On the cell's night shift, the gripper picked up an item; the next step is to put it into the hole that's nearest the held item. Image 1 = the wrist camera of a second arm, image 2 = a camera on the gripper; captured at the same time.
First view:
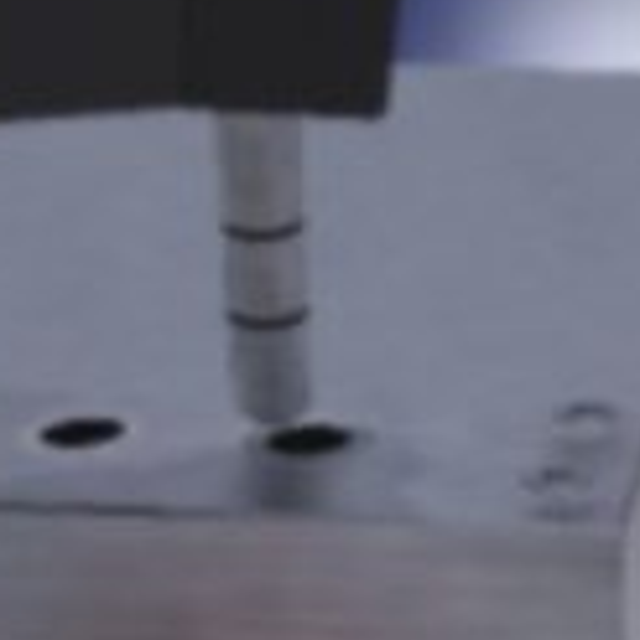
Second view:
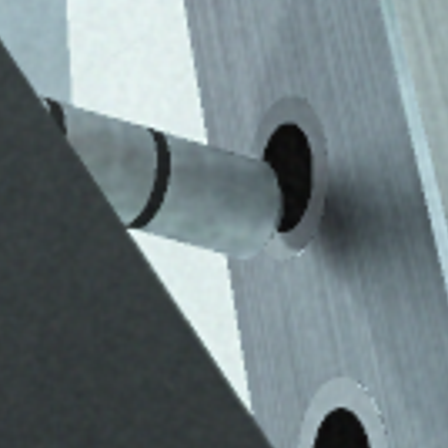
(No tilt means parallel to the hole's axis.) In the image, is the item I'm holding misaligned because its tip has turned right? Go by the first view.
No
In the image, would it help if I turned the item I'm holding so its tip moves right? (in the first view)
Yes
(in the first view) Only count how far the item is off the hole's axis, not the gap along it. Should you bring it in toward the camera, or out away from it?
In toward the camera
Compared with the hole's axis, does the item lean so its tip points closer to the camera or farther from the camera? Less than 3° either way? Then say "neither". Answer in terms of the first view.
Farther
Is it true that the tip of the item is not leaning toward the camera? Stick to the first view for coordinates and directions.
Yes
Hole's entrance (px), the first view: (308, 440)
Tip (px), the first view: (272, 413)
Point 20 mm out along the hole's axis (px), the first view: (289, 199)
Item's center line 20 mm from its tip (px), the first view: (260, 182)
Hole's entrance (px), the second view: (286, 177)
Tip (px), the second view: (262, 212)
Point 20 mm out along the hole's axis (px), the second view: (4, 137)
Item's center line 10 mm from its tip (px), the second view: (129, 175)
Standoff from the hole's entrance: 2 mm
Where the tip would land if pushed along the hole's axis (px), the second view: (293, 216)
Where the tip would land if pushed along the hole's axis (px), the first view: (274, 439)
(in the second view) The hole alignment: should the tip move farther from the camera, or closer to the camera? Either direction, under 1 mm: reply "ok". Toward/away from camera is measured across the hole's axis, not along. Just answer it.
Farther
